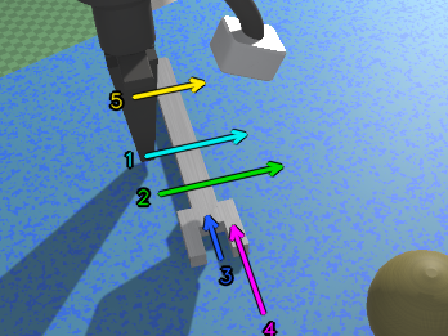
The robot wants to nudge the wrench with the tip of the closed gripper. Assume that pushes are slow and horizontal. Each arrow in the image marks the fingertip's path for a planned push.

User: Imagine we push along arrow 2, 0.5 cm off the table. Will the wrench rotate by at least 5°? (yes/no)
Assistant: yes

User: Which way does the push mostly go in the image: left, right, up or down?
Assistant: right

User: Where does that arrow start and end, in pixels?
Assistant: From (160, 194) to (280, 166)
